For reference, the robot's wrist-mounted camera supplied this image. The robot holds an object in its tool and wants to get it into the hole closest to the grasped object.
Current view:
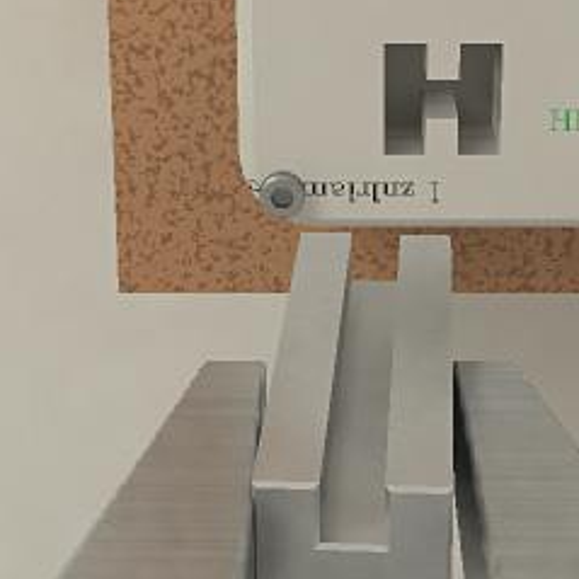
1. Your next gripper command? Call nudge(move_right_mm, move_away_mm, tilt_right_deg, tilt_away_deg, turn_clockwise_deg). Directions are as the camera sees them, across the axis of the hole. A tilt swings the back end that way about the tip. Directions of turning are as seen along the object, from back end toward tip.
nudge(9.7, -0.5, 4, 1, 0)
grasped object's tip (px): [375, 300]
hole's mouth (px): [442, 99]
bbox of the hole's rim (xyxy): [383, 43, 503, 154]
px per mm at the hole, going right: 8.2
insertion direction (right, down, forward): [0.00, -0.29, 0.96]
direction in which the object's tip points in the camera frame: [0.06, -0.28, 0.96]
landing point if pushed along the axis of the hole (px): [364, 112]
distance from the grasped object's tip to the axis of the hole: 9.7 mm
